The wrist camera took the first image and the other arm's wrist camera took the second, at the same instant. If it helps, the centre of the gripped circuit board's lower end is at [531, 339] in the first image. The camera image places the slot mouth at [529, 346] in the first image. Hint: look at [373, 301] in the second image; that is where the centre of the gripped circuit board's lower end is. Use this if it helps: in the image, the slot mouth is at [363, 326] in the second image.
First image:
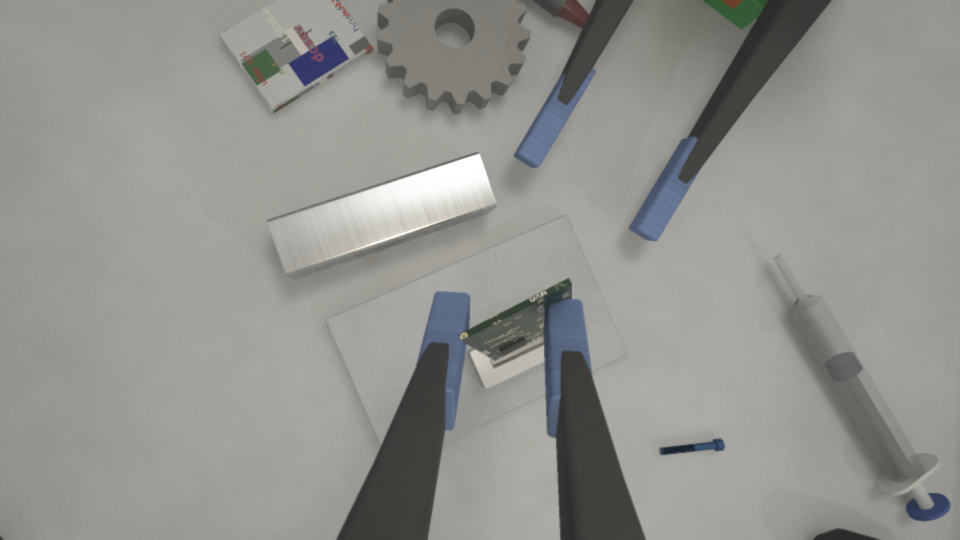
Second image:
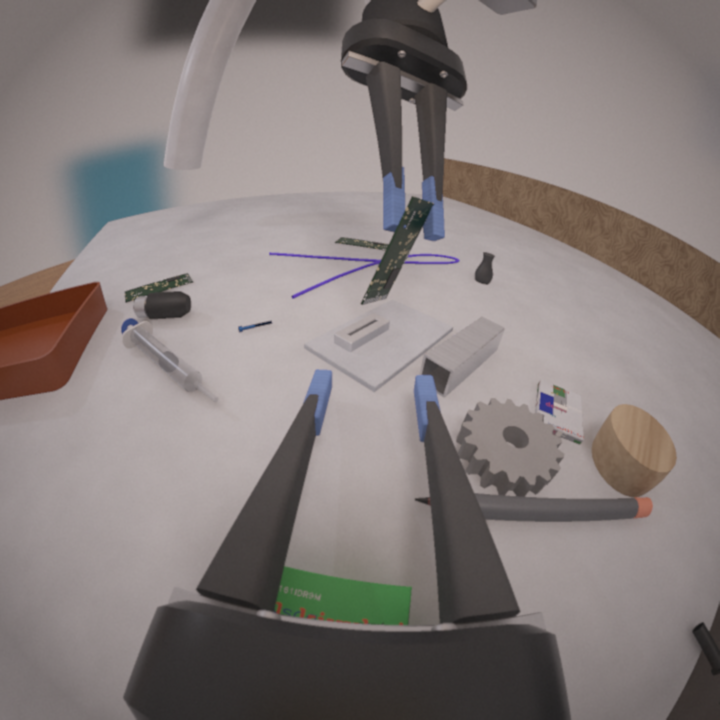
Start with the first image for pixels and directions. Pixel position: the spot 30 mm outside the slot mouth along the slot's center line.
[550, 351]
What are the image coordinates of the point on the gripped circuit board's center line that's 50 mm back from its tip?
[520, 320]
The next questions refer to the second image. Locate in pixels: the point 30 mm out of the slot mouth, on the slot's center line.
[367, 284]
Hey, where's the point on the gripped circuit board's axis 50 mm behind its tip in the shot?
[409, 229]
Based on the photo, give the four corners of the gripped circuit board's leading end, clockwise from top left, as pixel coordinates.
[360, 304], [384, 297], [386, 299], [362, 305]
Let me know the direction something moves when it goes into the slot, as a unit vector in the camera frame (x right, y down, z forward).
[-0.08, 0.80, 0.60]
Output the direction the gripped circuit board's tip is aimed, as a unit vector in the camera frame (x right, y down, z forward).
[-0.38, 0.74, 0.56]
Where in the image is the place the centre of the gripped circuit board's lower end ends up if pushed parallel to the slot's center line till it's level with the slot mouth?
[370, 328]
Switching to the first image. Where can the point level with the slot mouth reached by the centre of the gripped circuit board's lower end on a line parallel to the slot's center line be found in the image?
[519, 337]
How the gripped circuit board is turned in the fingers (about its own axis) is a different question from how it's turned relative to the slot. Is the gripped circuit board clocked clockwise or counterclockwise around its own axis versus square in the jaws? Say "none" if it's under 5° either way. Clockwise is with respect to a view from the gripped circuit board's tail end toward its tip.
counterclockwise
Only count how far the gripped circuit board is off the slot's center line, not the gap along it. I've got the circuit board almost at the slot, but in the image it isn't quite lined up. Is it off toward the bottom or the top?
top
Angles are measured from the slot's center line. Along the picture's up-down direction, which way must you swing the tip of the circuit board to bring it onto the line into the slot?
Upward
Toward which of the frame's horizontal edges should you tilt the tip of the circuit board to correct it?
Toward the top edge
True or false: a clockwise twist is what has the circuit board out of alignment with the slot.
False
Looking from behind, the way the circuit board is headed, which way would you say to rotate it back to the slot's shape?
Clockwise.
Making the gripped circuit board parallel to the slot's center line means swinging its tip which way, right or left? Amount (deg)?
left, 16°
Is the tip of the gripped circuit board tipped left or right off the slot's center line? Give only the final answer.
right
